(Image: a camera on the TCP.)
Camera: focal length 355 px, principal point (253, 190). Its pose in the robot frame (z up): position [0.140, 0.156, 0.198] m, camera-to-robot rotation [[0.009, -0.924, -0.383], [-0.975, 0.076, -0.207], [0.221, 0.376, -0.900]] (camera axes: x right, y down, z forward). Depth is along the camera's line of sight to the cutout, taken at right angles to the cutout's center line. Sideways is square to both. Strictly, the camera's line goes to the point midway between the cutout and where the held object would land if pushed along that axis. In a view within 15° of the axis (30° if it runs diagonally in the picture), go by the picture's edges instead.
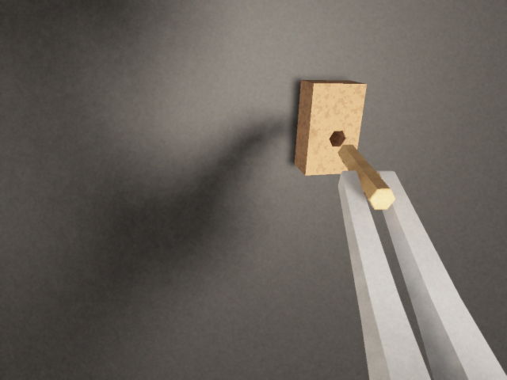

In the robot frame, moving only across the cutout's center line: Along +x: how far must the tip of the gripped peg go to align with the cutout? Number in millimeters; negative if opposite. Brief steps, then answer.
Move toward the bottom of the picture ≈ -3.4 mm, along [-0.87, 0.50, 0.00]
Move to the far side ≈ 11.9 mm, along [-0.50, -0.87, 0.00]
x: -3.4 × -0.87 + 11.9 × -0.5 = -3.0 mm
=> -3.0
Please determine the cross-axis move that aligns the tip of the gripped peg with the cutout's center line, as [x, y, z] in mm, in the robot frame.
[-3.0, -12.0, 0.0]
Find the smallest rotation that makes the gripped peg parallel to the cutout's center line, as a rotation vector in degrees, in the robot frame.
[12, 2, 0]
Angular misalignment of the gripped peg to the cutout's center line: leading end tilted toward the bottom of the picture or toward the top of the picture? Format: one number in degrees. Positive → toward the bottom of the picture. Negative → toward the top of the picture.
-8
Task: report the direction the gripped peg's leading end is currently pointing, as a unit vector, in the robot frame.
[0.04, -0.21, -0.98]
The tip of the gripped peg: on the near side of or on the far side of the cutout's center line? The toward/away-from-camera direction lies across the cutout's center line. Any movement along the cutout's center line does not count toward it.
near side
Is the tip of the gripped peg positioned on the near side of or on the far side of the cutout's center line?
near side
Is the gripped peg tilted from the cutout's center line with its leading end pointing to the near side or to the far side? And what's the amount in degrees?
far side, 10°
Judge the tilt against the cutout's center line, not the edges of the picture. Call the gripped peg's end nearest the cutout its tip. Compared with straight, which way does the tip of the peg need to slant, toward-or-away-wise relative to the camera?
Toward the camera
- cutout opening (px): (337, 138)
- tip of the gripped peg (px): (346, 152)
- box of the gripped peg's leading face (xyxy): [337, 144, 355, 160]
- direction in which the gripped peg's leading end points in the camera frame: [-0.01, -0.42, 0.91]
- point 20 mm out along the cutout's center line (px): (354, 148)
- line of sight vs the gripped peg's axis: 24°
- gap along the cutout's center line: 34.5 mm
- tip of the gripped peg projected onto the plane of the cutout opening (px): (318, 134)
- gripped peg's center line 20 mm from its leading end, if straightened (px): (369, 165)
